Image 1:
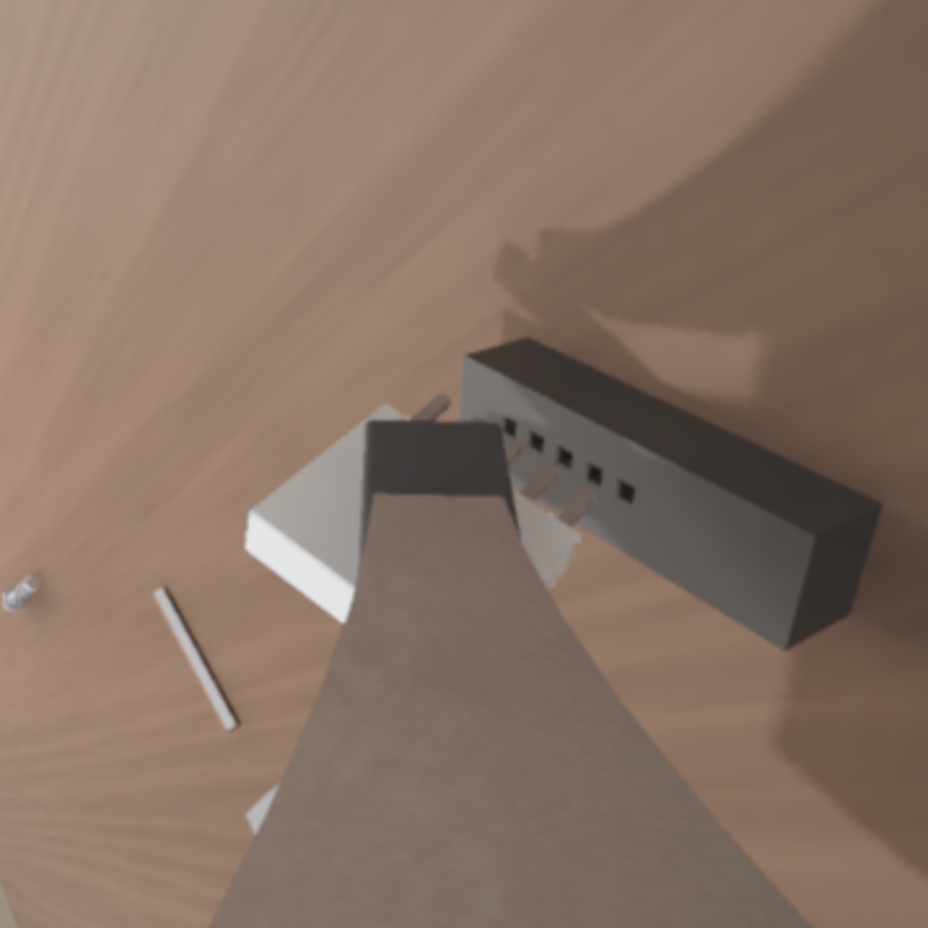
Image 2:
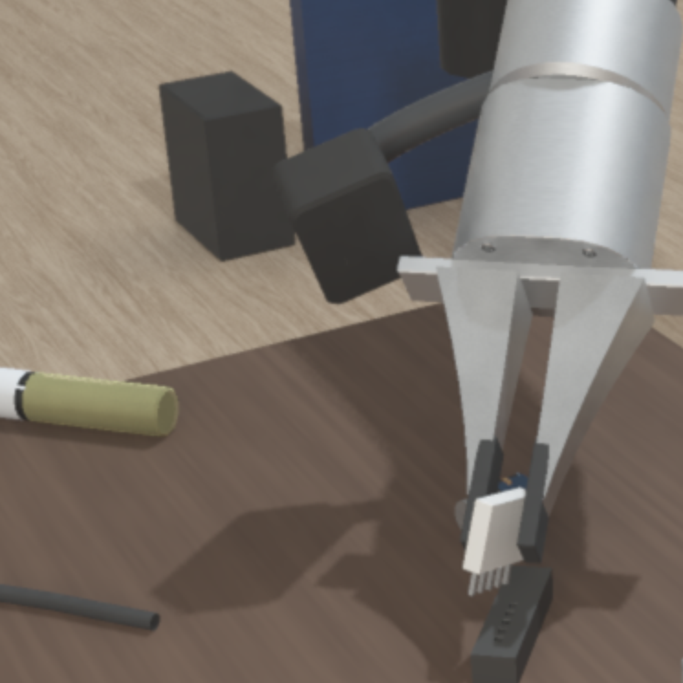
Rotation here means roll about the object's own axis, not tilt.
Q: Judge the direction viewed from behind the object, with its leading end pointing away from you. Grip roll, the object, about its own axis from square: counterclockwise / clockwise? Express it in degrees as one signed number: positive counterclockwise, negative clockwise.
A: -18
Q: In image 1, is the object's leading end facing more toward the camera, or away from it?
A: Away
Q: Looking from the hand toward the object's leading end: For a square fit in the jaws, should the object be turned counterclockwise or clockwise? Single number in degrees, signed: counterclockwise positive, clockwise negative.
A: +18
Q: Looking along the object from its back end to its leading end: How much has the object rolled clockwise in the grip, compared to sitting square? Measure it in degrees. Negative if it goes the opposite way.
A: +18
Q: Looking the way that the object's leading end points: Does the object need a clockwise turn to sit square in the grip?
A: No
